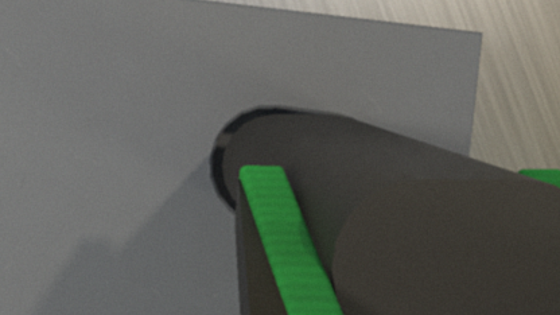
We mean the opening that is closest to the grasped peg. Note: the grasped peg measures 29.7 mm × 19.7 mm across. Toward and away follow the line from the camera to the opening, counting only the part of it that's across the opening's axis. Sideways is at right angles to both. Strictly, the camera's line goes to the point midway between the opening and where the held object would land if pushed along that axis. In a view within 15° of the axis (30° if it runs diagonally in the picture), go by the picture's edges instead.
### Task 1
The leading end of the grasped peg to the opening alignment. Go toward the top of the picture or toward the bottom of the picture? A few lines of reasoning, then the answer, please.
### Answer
Tip at [303, 167], opening at [299, 170]
Gap along the axis ≈ 3.0 mm
Pushed straight in, it lands at [299, 165]
Its miss has a component of 4.2 px toward the top of the picture
Scale that way ≈ 5.27 px/mm
Offset = 4.2 / 5.27 = 0.8 mm
=> Down
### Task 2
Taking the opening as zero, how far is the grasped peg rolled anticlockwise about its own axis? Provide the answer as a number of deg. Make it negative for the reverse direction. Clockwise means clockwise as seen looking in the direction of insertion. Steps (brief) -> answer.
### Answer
Across its tip, its midline runs from [303, 114] to [303, 220]
Matched to the opening, that would run from [310, 115] to [297, 220]
So it's rolled about 7° anticlockwise
=> 7
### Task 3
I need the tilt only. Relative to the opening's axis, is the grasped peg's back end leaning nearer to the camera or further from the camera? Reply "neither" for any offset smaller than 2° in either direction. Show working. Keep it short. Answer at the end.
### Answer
If it were straight, the grasped peg would be seen about 16° from end-on
It's seen about 17° from end-on
Its back end leans 17 - 16 = 1° further from the camera, so its tip points nearer to the camera
=> neither
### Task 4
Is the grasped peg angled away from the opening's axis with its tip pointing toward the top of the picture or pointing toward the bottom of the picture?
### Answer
Up
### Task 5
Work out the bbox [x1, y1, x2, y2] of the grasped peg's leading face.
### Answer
[223, 114, 385, 220]
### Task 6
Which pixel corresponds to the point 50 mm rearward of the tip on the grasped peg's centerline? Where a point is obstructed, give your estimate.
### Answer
[409, 232]
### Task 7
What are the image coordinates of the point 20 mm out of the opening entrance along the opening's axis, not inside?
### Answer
[329, 185]
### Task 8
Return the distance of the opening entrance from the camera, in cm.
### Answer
17.4 cm
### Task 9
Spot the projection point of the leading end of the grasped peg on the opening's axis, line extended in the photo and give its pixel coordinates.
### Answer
[303, 172]
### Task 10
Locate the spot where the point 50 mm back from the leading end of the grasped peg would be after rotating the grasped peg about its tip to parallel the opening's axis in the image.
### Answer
[405, 217]
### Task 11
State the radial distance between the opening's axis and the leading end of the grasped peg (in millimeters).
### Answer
0.8 mm
